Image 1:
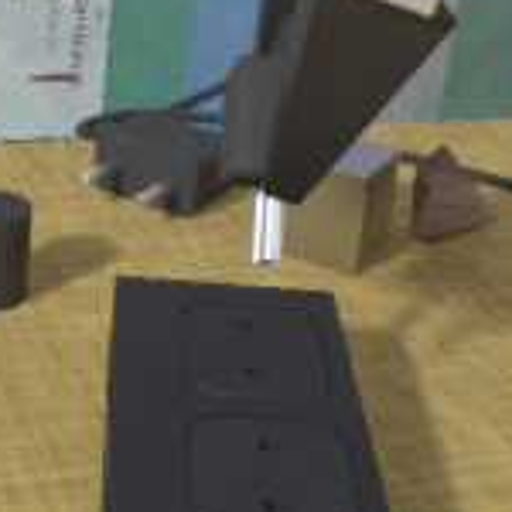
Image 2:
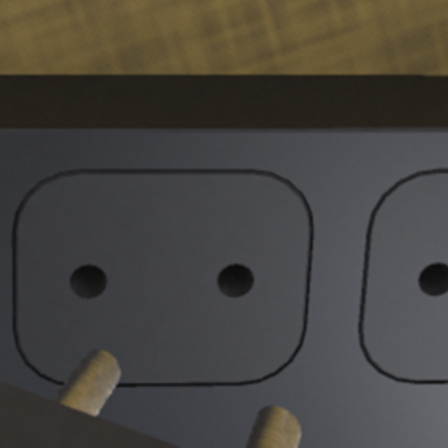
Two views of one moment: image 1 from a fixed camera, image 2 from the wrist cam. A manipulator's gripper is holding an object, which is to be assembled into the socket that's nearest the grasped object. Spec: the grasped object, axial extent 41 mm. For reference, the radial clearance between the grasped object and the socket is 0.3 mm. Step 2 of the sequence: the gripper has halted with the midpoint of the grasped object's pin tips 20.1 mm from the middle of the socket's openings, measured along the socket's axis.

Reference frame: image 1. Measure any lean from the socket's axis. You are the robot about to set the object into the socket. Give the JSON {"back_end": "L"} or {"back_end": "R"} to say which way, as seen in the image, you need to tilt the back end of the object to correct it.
{"back_end": "R"}

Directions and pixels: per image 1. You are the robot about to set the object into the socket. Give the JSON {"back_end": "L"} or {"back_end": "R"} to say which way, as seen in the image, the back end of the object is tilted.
{"back_end": "L"}

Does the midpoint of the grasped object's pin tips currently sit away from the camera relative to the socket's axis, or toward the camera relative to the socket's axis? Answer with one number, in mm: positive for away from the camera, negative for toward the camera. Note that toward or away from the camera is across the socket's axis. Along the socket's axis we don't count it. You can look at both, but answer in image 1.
0

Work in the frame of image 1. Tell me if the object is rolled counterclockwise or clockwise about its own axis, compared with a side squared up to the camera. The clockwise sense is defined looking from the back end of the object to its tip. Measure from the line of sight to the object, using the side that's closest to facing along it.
Counterclockwise

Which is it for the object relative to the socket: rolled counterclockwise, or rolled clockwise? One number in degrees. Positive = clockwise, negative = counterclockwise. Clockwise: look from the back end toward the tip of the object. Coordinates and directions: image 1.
0

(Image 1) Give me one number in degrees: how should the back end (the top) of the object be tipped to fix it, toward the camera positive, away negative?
+27°
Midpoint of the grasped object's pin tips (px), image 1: (264, 263)
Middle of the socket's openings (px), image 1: (253, 348)
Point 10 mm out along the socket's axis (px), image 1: (259, 306)
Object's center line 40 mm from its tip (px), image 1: (275, 73)
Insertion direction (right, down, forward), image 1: [-0.09, 0.94, 0.32]
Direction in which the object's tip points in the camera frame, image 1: [-0.07, 0.99, -0.15]
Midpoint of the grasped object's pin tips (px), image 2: (187, 392)
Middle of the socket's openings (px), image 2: (162, 281)
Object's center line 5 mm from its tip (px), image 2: (170, 424)
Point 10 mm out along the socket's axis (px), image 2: (173, 330)
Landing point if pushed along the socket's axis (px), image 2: (162, 281)
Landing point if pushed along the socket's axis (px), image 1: (253, 348)

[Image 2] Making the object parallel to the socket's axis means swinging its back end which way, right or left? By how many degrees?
Right, 27 deg

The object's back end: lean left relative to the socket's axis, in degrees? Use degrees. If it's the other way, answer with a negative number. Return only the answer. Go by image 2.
27
